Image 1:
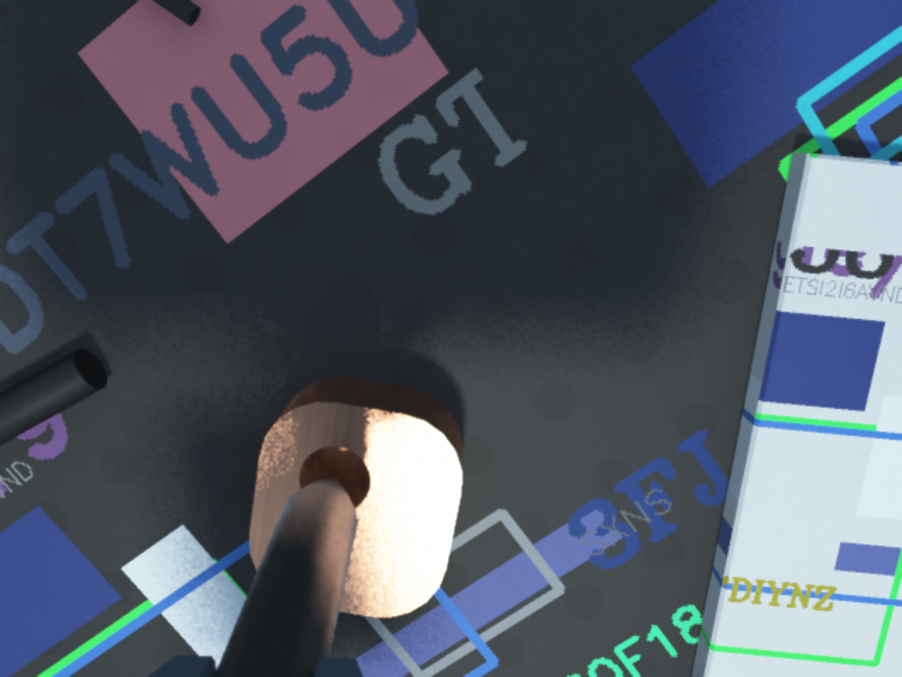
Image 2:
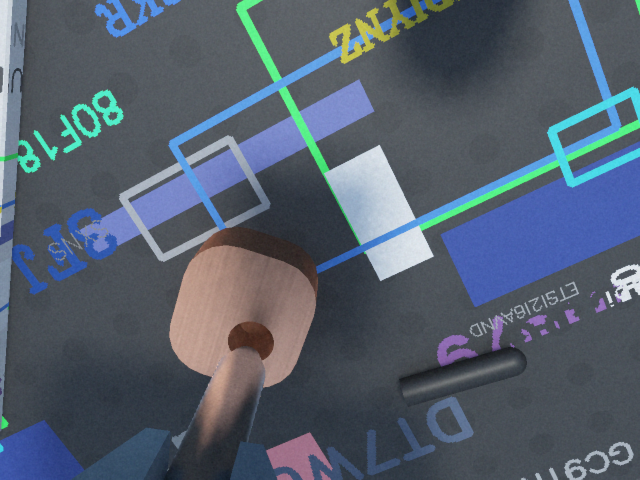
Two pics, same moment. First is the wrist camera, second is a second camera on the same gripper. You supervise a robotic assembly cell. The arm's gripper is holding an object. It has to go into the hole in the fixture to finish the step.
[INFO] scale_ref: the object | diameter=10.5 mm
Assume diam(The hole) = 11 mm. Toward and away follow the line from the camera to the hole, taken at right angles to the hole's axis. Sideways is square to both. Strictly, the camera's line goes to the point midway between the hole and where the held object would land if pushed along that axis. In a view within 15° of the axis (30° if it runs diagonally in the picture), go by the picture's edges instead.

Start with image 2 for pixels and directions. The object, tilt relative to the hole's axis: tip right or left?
right
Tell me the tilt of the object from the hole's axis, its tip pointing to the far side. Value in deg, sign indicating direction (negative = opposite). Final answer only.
4
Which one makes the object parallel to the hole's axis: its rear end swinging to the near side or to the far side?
far side
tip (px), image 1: (326, 498)
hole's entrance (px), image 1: (334, 480)
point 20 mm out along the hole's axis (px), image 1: (309, 541)
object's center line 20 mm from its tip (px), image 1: (301, 578)
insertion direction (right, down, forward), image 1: [0.02, -0.24, 0.97]
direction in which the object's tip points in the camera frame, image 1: [0.00, -0.31, 0.95]
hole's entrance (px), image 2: (250, 342)
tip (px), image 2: (246, 358)
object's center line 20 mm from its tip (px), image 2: (227, 409)
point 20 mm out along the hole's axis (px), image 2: (235, 392)
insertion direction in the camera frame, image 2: [0.03, -0.32, 0.95]
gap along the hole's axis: 7.2 mm
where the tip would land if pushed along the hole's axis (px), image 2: (251, 342)
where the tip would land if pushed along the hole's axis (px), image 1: (334, 479)
